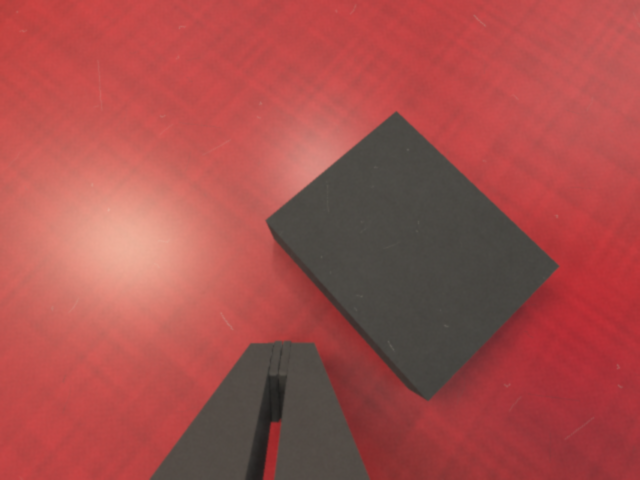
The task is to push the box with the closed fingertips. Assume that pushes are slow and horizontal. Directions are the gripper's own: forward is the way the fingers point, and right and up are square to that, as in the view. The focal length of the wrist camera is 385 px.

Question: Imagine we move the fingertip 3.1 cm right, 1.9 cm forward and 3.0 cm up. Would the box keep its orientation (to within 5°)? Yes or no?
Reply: No
